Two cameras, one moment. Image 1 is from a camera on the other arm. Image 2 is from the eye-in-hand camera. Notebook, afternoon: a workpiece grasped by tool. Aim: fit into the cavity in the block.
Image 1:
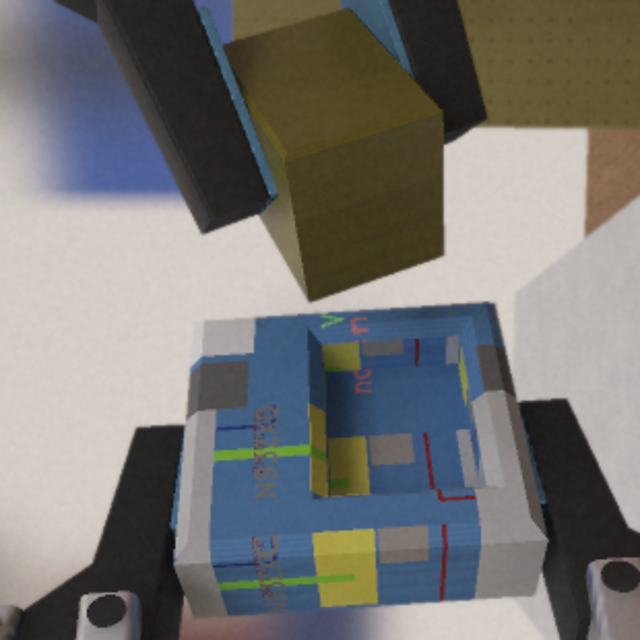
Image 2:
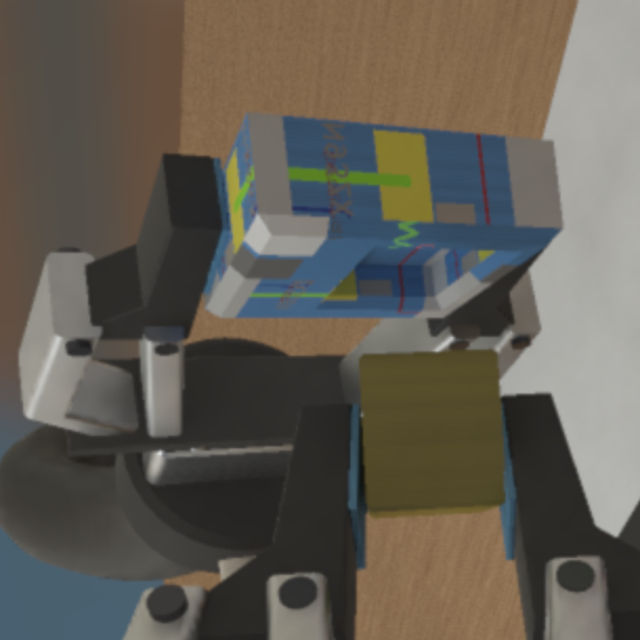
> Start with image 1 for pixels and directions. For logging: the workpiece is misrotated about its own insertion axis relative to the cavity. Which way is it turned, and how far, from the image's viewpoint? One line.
counterclockwise 19 degrees
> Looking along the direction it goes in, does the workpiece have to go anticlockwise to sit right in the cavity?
No
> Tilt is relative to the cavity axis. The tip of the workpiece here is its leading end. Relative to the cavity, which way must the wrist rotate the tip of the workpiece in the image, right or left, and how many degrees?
Left, 3 degrees
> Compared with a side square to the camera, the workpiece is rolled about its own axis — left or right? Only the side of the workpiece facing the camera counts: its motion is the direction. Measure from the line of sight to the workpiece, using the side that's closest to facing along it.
right
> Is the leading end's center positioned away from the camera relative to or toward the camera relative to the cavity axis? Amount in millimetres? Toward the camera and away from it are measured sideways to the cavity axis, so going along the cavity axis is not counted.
away, 15.8 mm
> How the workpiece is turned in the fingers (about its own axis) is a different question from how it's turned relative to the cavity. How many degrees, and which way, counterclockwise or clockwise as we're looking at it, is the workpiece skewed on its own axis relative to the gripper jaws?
3 degrees clockwise
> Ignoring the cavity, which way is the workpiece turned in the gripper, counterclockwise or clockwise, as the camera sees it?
It's turned clockwise in the gripper.
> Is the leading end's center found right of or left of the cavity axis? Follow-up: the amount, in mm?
left, 7.2 mm
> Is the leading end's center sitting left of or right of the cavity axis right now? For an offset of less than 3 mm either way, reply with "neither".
left
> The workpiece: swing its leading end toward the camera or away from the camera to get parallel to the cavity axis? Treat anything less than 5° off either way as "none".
none
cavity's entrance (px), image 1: (398, 400)
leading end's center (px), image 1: (339, 224)
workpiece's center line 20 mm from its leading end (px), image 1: (321, 83)
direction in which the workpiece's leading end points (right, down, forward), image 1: [0.09, 0.58, 0.81]
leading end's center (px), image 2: (423, 369)
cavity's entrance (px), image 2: (412, 282)
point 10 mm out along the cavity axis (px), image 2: (419, 341)
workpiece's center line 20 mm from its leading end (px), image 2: (431, 504)
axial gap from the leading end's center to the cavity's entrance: 18.3 mm
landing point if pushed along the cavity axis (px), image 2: (410, 248)
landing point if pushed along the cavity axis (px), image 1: (346, 326)
